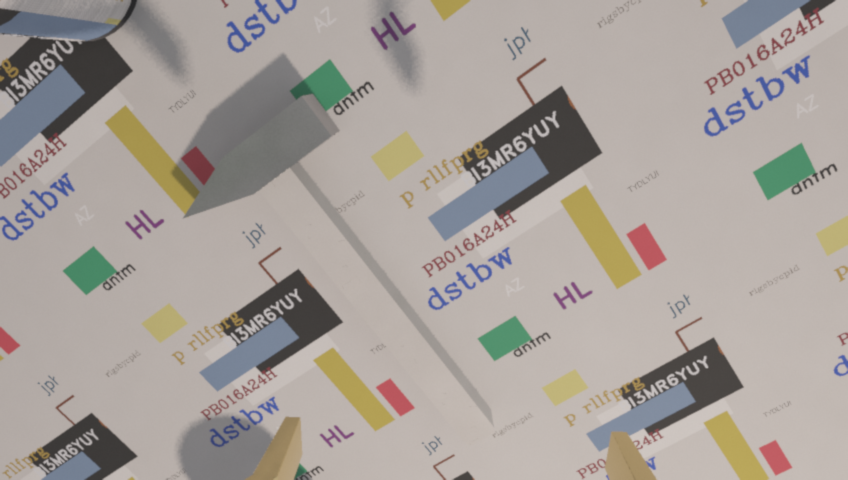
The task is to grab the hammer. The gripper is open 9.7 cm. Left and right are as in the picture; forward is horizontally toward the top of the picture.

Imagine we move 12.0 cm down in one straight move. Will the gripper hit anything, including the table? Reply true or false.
true

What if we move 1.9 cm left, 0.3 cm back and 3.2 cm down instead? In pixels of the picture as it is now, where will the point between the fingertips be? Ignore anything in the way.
(400, 389)

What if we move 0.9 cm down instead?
(453, 425)

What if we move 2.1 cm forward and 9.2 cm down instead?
(448, 271)
